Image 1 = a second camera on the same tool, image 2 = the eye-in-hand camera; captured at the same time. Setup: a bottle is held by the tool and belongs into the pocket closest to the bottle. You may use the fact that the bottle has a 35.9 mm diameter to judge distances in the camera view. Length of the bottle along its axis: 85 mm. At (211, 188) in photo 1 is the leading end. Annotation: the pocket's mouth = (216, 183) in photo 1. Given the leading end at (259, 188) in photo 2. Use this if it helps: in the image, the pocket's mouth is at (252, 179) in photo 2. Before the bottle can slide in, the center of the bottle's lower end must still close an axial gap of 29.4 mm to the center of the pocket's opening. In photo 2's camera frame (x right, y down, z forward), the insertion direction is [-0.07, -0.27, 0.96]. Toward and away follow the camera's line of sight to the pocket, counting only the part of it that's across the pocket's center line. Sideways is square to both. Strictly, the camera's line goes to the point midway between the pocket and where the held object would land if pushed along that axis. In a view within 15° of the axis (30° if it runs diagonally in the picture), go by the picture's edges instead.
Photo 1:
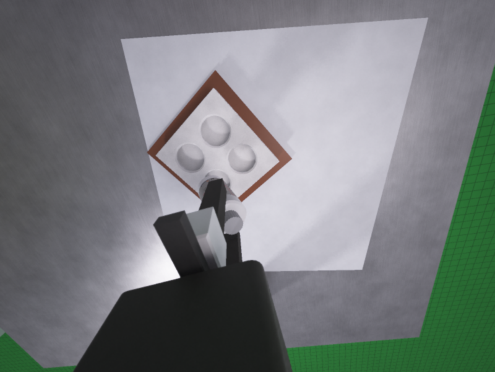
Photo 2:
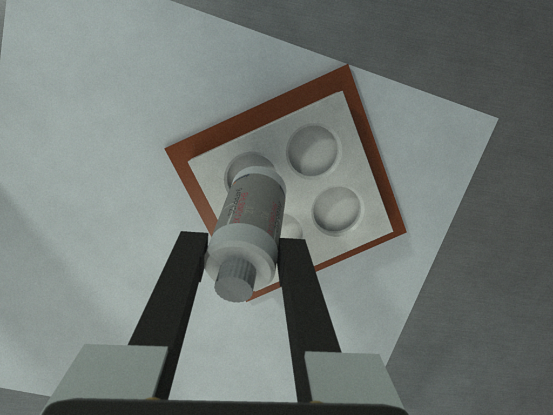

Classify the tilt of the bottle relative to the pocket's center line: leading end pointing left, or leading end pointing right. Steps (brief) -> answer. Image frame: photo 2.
Leading end at (259, 188)
50 mm back along its center line: (246, 238)
If it were straight, that would be at (262, 209)
The difference has a component of 16.1 px left
At about 1.89 px/mm, that's 16.1 / 1.89 = 8.5 mm
Its back end leans asin(8.5 / 50) = 10° that way, so its leading end points right
Answer: right
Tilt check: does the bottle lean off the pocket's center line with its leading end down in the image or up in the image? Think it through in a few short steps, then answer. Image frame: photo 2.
Leading end at (259, 188)
50 mm back along its center line: (246, 238)
If it were straight, that would be at (262, 209)
The difference has a component of 31.8 px down in the image
At about 1.79 px/mm, that's 31.8 / 1.79 = 17.8 mm
Its back end leans asin(17.8 / 50) = 21° that way, so its leading end points up in the image
Answer: up
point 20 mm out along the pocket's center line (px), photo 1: (214, 188)
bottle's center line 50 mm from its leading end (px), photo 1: (222, 206)
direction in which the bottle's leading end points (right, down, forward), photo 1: [-0.37, -0.38, 0.85]
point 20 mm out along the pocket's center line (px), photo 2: (252, 185)
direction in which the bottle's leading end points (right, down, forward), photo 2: [0.10, -0.59, 0.80]
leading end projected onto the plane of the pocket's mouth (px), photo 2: (258, 179)
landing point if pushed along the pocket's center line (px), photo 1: (215, 180)
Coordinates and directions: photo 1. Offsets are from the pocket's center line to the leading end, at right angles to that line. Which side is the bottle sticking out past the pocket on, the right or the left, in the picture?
left
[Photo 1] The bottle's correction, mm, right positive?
3.3 mm
